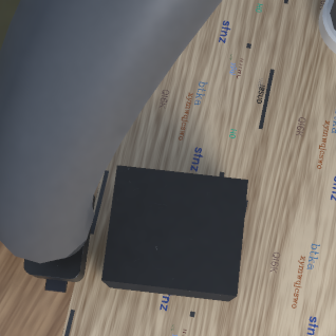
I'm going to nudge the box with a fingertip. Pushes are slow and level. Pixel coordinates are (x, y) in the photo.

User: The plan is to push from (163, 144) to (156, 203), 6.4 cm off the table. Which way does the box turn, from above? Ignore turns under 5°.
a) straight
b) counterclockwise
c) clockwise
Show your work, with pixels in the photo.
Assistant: In the photo, it goes mostly down.
The center of mass is at (175, 236). Projected to the push's height, it's at (175, 231).
The push's line passes left of the center of mass.
Pushing down, left of the center of mass, turns it counterclockwise.
Answer: b
